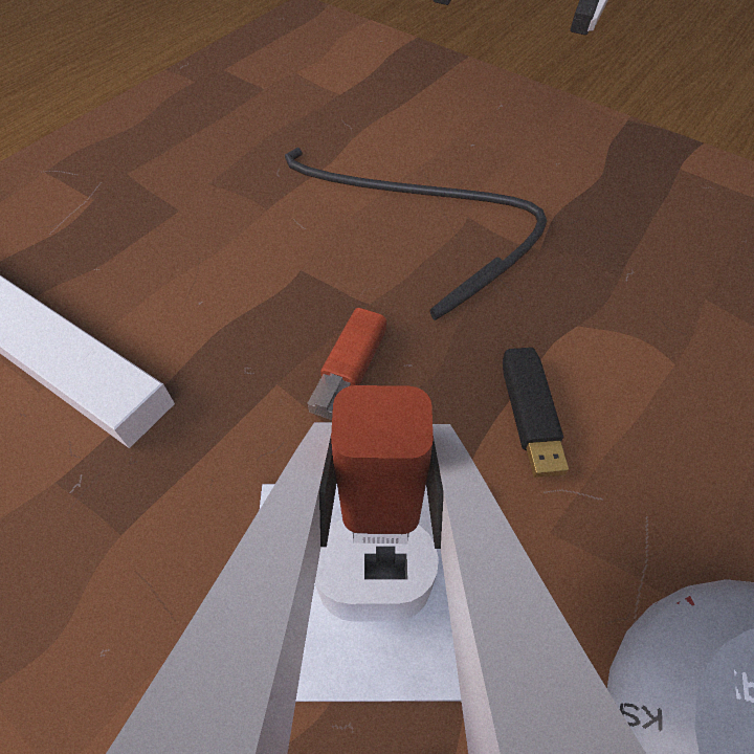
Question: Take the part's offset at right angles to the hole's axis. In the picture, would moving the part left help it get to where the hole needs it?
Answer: No
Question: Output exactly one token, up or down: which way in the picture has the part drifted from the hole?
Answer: down
